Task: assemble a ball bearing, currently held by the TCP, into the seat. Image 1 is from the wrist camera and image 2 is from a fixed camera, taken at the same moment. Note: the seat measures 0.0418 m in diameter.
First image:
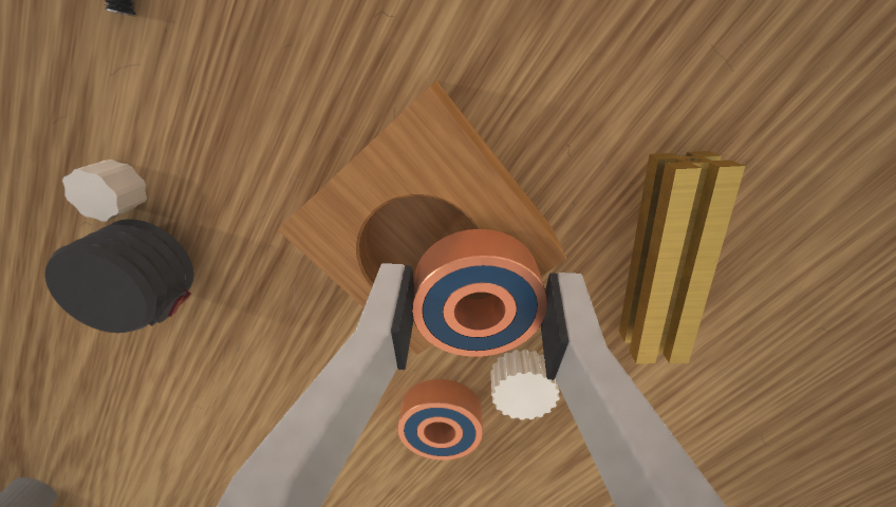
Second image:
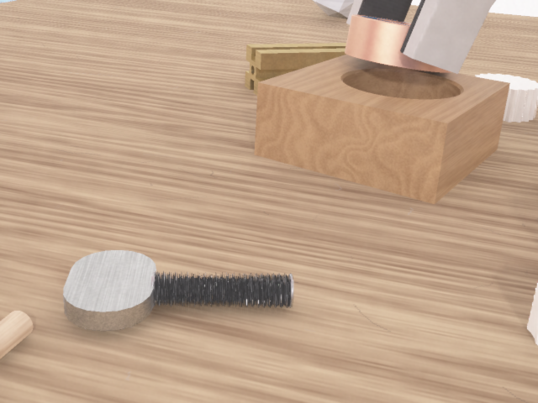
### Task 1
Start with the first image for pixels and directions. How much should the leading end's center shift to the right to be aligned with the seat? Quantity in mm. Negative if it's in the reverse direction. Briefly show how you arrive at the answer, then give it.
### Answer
Leading end at (476, 281), seat at (420, 256)
Gap along the axis ≈ 3.3 mm
Pushed straight in, it lands at (475, 276)
Its miss has a component of 57.1 px to the right
Scale that way ≈ 2.96 px/mm
Offset = 57.1 / 2.96 = 19.3 mm
So: -19.3

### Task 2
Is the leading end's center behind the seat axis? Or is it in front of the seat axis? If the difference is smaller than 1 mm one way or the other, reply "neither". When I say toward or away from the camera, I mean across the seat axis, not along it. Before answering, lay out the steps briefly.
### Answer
The first image: leading end at (476, 281), seat at (420, 256)
The second image: leading end at (397, 61), seat at (401, 82)
Let g be the gap along the axis, d the offset away from the first image's camera, and s the offset to the right in the first image
s ≈ 19.3 mm
In the first image it looks 3.9 mm out along the axis: 0.48 g + 0.87 d - 0.14 s = 3.9
In the second image it looks 7.7 mm out along the axis: 0.97 g + 0.09 d + 0.21 s = 7.7
Solving: g = 3.2 mm, d = 5.8 mm
So: behind

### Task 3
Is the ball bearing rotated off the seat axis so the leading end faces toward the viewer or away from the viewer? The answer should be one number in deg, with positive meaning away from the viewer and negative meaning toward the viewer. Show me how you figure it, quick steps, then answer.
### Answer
If it were straight, the ball bearing would be seen about 32° from end-on
It's seen about 39° from end-on
Its tail end leans 39 - 32 = 7° away from the viewer, so its leading end points toward the viewer
So: -7

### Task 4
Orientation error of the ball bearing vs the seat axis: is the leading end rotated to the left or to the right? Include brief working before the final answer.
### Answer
Leading end at (476, 281)
10 mm back along its center line: (478, 302)
If it were straight, that would be at (476, 298)
The difference has a component of 2.6 px to the right
At about 3.21 px/mm, that's 2.6 / 3.21 = 0.8 mm
Its tail end leans asin(0.8 / 10) = 5° that way, so its leading end points to the left
So: left
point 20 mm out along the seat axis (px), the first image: (412, 288)
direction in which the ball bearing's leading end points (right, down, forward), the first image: [-0.02, -0.57, 0.82]
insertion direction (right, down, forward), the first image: [0.05, -0.46, 0.89]
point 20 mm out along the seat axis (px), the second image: (409, 26)
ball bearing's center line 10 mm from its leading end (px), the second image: (403, 35)
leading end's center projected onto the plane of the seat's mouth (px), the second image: (396, 70)

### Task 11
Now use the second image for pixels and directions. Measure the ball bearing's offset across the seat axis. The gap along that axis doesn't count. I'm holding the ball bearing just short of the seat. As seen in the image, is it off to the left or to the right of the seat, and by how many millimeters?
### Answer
To the left, 2.4 mm

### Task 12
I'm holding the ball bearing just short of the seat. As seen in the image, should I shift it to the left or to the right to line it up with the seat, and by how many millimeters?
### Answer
To the right, 2.4 mm
